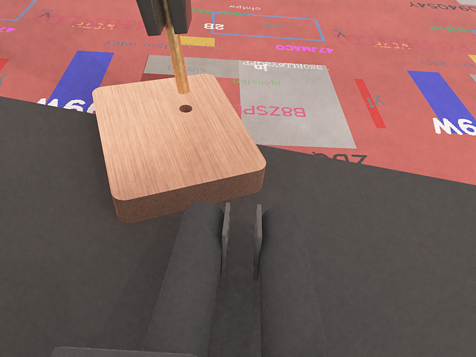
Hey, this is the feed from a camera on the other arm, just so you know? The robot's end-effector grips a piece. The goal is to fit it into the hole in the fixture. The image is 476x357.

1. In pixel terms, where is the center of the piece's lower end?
(183, 91)

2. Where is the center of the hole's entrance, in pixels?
(185, 108)

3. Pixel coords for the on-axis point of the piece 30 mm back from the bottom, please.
(169, 15)

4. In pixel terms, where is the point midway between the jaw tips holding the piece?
(170, 26)

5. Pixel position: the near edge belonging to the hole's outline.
(185, 112)

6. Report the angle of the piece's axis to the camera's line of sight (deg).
62 deg

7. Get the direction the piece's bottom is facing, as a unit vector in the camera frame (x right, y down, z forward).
[0.07, 0.74, 0.67]

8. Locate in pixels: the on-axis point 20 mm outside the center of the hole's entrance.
(184, 67)

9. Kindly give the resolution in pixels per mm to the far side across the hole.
1.4

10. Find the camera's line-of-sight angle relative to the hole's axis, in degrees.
54 deg

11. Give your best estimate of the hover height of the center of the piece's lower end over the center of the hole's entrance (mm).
11 mm

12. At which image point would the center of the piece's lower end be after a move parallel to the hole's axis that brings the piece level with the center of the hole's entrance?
(184, 113)

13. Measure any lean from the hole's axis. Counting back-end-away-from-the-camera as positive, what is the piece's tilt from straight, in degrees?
5 degrees

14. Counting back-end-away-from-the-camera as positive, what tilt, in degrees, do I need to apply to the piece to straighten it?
-5 degrees

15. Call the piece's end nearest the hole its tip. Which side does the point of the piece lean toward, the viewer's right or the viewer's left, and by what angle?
The viewer's right, 8°

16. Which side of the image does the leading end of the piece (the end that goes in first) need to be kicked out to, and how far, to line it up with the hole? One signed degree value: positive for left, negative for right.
8°

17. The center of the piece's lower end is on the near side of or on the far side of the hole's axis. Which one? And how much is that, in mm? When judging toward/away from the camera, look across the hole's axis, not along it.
near side, 3 mm

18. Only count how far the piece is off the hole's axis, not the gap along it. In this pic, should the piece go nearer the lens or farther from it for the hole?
Farther
